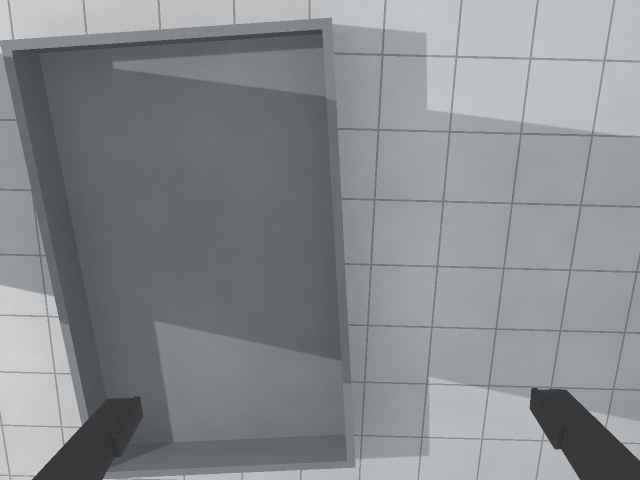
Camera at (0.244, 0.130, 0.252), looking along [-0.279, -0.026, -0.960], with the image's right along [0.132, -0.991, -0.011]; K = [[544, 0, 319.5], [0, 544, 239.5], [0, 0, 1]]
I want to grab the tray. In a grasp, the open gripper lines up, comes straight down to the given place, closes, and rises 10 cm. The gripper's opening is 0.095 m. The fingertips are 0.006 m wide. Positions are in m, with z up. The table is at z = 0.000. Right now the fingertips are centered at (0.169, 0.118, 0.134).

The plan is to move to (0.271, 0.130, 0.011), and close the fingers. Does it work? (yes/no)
no
